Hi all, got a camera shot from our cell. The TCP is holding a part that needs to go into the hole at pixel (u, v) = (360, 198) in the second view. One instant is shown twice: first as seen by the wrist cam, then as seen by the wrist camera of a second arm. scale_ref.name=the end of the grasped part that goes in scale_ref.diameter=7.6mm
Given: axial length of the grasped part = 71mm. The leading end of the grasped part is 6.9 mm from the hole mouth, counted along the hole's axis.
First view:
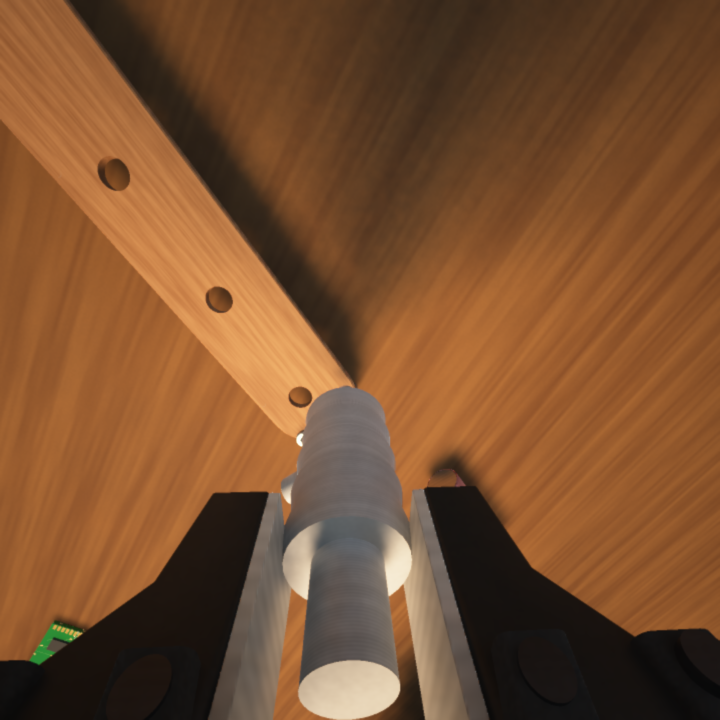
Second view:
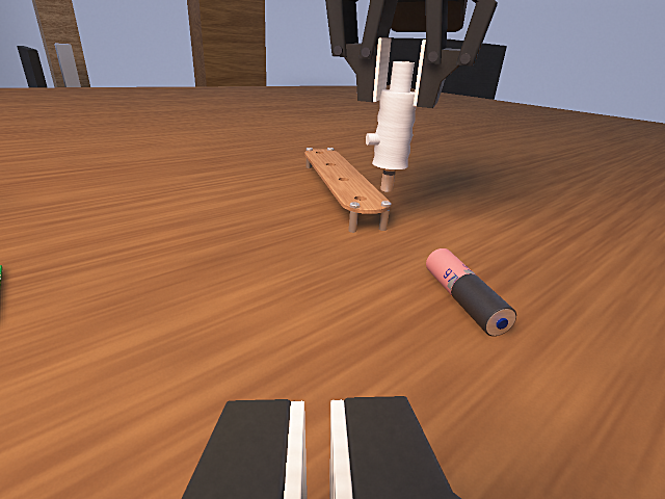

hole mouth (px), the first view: [300, 397]
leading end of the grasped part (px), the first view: [345, 395]
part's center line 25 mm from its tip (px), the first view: [346, 443]
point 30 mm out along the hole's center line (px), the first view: [285, 452]
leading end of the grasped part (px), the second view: [386, 190]
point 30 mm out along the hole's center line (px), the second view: [365, 150]
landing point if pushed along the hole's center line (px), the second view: [385, 200]
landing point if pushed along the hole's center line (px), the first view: [345, 386]

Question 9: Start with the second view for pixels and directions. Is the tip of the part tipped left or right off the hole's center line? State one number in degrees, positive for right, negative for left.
0

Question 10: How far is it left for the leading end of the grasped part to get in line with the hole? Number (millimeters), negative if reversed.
+16

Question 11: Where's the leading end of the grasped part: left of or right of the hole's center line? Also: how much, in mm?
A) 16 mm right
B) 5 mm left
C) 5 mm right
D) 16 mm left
A
